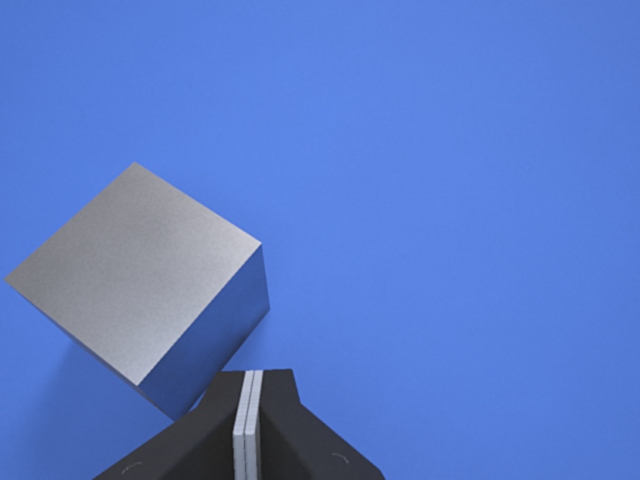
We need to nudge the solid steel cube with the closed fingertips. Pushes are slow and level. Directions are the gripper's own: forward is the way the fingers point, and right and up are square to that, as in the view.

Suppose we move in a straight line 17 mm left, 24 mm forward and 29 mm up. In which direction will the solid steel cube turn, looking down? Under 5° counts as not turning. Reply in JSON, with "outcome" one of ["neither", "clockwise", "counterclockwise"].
{"outcome": "counterclockwise"}

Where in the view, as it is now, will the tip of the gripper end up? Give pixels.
(204, 291)

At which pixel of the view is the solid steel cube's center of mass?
(156, 296)

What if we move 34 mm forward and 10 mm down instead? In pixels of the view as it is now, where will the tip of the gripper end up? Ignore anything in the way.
(262, 390)

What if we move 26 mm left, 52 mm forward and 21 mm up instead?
(192, 292)

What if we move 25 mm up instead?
(252, 325)

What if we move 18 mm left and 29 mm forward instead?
(209, 370)

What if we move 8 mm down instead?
(257, 435)

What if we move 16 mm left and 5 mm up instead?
(197, 393)

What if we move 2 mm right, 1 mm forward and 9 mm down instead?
(264, 437)
